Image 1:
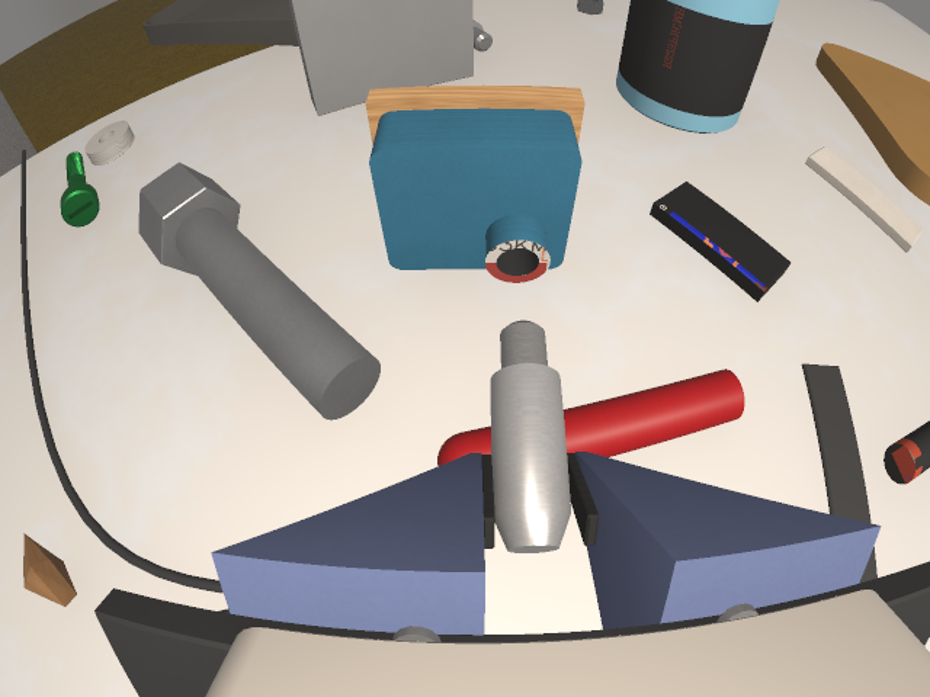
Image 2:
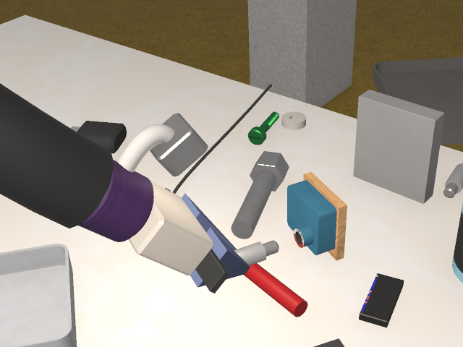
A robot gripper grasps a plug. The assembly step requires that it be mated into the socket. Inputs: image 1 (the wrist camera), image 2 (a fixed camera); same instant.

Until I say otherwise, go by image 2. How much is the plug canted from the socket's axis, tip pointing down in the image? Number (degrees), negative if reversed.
0.0
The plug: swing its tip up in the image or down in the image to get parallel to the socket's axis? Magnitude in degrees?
0.0°
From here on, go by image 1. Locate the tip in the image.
(522, 329)
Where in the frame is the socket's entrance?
(517, 262)
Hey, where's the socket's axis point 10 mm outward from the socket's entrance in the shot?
(519, 292)
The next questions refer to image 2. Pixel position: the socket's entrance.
(298, 238)
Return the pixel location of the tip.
(276, 245)
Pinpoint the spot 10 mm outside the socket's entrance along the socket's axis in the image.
(288, 241)
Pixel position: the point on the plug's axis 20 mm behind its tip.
(255, 253)
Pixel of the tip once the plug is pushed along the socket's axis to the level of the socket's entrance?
(298, 238)
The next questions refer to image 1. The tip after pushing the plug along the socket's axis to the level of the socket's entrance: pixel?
(517, 262)
